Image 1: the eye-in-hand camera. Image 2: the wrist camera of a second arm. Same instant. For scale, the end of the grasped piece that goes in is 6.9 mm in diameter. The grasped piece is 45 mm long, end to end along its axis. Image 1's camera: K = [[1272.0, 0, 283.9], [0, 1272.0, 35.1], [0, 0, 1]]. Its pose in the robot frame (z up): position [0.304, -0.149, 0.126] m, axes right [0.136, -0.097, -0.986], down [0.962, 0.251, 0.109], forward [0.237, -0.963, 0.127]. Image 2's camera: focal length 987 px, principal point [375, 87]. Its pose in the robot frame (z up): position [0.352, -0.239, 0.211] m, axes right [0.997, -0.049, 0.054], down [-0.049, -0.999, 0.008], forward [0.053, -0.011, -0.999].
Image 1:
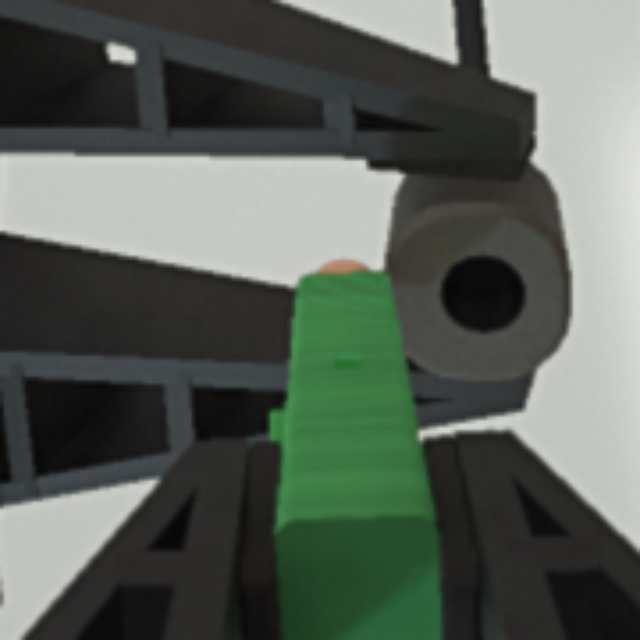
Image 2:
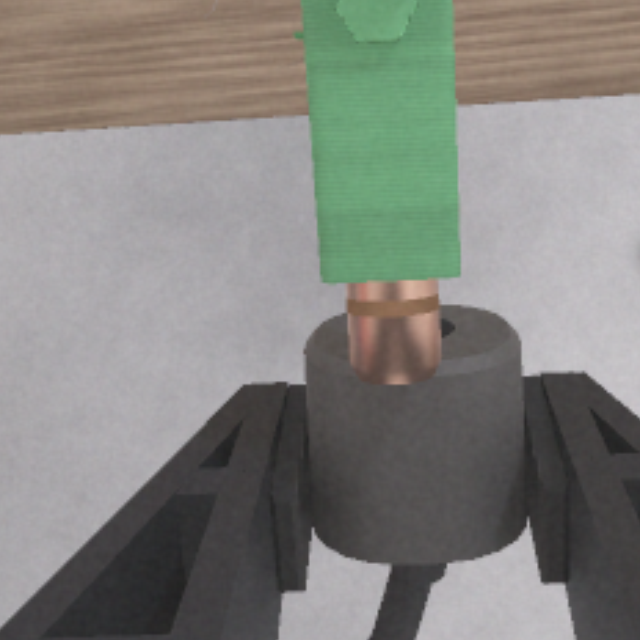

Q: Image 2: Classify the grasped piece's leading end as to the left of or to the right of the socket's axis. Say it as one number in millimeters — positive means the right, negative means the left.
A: -1.1

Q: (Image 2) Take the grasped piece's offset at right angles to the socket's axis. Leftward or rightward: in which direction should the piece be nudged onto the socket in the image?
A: Rightward

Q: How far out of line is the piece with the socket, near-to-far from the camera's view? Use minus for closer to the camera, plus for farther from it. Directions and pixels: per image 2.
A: -13.2 mm

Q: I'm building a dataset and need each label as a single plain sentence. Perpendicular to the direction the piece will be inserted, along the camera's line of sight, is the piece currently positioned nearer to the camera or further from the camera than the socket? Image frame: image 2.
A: It is positioned nearer to the camera.

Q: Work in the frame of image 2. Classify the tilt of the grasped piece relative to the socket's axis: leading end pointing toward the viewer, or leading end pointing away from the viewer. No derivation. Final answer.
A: toward
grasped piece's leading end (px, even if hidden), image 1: [344, 286]
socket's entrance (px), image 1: [483, 294]
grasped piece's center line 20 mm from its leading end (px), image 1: [349, 393]
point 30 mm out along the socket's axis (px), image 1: [486, 480]
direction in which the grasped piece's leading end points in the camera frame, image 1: [0.02, -0.25, 0.97]
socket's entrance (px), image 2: [408, 328]
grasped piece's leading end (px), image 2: [396, 376]
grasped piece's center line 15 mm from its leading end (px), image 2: [386, 174]
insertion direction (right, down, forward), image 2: [0.05, 1.00, 0.06]
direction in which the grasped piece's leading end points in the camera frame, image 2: [0.05, 1.00, -0.06]
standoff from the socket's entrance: 0.5 mm
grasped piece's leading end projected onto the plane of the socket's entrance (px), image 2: [396, 382]
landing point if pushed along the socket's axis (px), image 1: [344, 283]
